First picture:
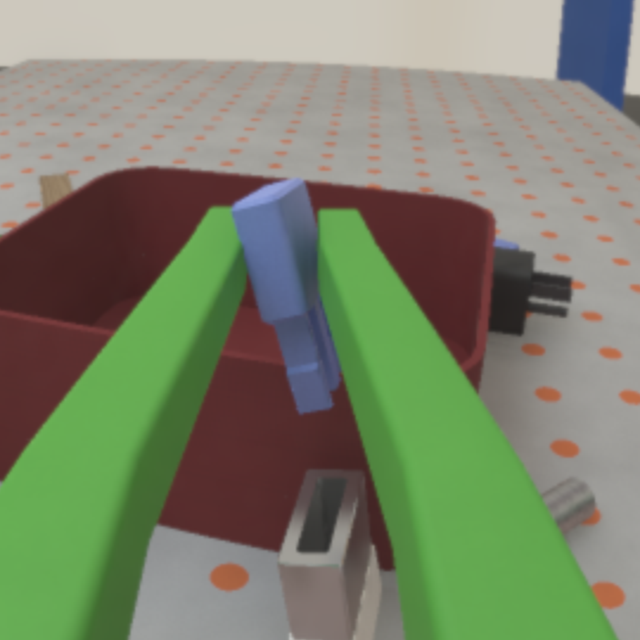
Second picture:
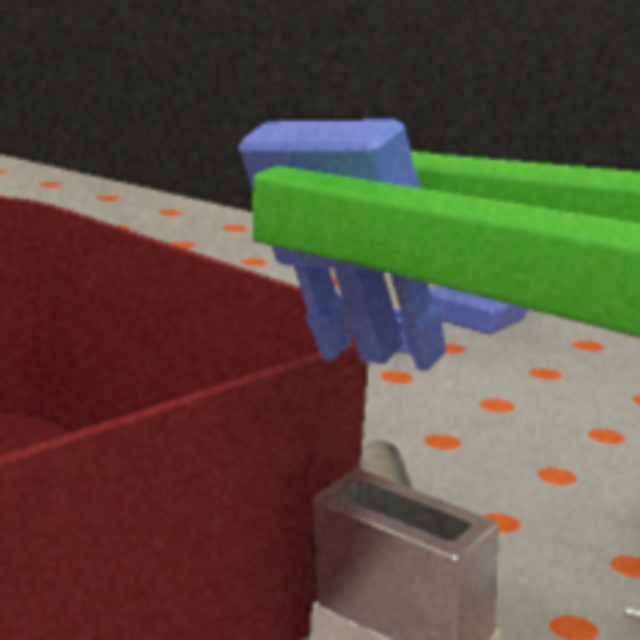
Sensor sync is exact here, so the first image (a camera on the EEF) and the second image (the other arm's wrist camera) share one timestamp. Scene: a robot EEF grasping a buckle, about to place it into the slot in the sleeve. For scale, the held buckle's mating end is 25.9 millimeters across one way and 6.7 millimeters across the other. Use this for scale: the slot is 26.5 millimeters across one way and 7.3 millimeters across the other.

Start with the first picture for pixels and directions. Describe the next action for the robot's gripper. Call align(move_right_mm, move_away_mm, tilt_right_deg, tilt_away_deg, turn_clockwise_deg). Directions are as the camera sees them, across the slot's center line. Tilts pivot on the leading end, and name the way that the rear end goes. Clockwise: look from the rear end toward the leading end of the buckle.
align(-3.9, -5.1, 7, -12, 3)

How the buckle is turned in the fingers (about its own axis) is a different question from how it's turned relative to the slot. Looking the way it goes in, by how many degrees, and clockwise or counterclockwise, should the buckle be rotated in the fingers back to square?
It should be rotated 11° counterclockwise back to square.
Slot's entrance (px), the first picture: (322, 513)
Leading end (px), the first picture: (323, 389)
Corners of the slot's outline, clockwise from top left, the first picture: (317, 477), (348, 477), (328, 554), (294, 552)
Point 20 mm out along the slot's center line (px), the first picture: (312, 441)
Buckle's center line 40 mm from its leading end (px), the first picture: (273, 204)
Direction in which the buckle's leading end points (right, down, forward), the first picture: [0.26, 0.95, 0.16]
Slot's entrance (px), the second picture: (403, 509)
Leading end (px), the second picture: (383, 354)
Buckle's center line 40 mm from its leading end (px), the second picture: (322, 148)
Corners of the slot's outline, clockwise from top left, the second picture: (335, 495), (359, 478), (474, 524), (452, 542)
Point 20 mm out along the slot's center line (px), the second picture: (402, 415)
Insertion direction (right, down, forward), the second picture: [0.04, 0.87, 0.49]
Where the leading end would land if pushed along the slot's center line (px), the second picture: (386, 493)
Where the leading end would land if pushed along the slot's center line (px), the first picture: (337, 497)

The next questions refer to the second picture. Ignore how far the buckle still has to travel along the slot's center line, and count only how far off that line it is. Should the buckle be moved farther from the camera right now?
No

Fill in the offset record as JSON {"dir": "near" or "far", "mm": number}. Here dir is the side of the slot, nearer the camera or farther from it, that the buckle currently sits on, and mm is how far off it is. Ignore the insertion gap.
{"dir": "far", "mm": 5.5}
